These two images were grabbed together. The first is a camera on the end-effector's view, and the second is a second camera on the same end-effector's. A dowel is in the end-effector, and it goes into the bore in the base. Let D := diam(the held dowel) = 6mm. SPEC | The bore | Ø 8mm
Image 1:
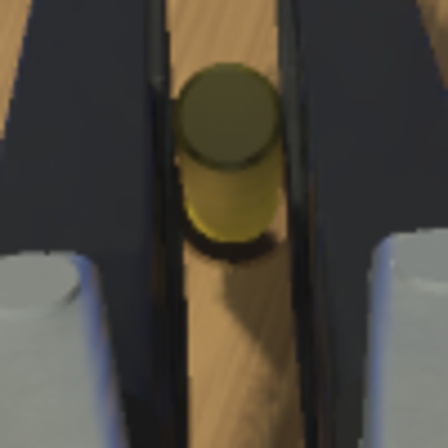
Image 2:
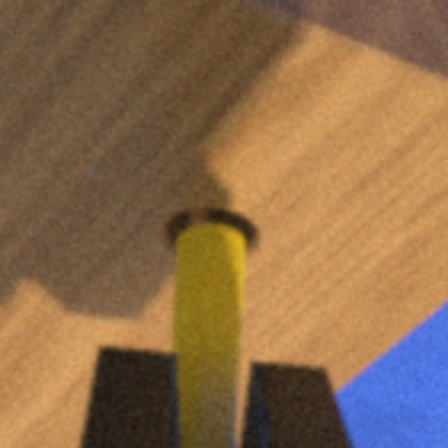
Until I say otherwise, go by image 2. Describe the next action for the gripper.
It's lined up and straight, so push it straight in.
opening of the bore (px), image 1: (234, 199)
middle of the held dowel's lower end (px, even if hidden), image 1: (232, 196)
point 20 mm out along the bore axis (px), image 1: (231, 151)
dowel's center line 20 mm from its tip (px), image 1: (229, 148)
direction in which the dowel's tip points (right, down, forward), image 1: [0.00, 0.23, 0.97]
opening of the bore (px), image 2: (210, 237)
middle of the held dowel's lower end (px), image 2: (211, 239)
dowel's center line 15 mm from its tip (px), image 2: (203, 386)
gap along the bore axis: 0.2 mm
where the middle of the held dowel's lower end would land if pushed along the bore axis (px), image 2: (211, 238)
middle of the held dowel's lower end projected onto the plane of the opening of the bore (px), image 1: (232, 196)
